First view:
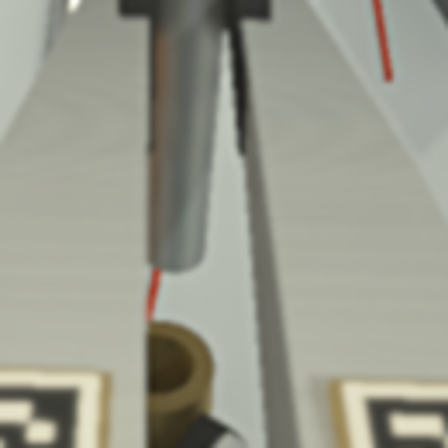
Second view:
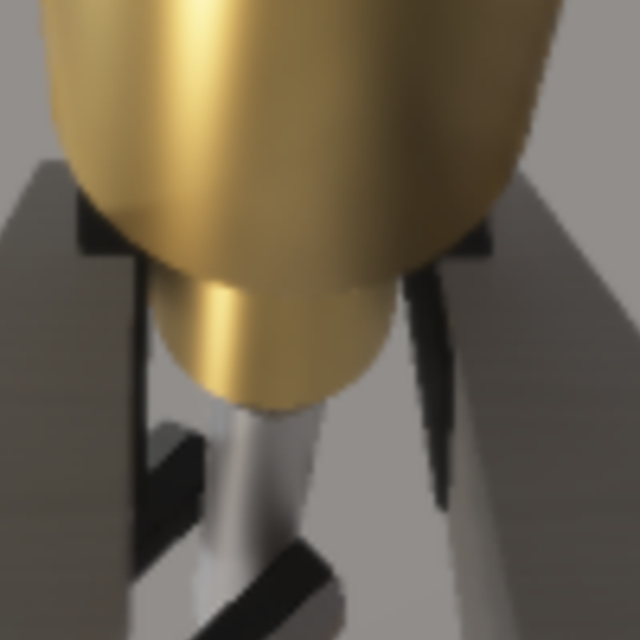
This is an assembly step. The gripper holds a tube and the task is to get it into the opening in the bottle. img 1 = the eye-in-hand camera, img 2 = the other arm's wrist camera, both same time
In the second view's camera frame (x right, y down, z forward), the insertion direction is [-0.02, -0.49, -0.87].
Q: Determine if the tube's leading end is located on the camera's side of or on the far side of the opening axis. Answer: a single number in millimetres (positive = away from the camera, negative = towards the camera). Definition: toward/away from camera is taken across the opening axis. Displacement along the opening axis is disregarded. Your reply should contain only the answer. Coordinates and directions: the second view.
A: 4.1
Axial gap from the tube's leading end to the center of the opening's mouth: 24.2 mm

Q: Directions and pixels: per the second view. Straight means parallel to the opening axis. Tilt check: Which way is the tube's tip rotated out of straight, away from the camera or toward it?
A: The tip is rotated 1.8° toward the camera.

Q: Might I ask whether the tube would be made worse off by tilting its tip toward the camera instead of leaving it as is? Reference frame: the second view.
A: Yes
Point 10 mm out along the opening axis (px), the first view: (157, 324)
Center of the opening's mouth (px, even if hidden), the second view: (273, 294)
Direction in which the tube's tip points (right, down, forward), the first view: [-0.03, 0.85, 0.52]

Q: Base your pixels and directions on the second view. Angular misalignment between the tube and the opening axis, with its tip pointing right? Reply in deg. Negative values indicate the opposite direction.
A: 1.0

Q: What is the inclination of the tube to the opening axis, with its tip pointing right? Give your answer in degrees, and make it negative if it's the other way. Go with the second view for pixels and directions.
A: 1.0
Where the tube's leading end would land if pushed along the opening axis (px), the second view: (282, 250)
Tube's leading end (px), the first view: (173, 249)
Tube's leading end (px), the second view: (272, 362)
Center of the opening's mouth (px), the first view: (157, 364)
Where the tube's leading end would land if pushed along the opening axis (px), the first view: (170, 349)
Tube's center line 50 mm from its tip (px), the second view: (250, 524)
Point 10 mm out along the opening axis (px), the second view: (269, 342)

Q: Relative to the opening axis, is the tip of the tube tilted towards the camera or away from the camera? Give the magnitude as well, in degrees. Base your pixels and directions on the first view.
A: Towards, 0.7 degrees

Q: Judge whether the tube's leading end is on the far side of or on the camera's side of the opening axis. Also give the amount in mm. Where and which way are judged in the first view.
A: Far side, 3.4 mm

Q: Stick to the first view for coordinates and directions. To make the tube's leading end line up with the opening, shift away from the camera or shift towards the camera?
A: Towards
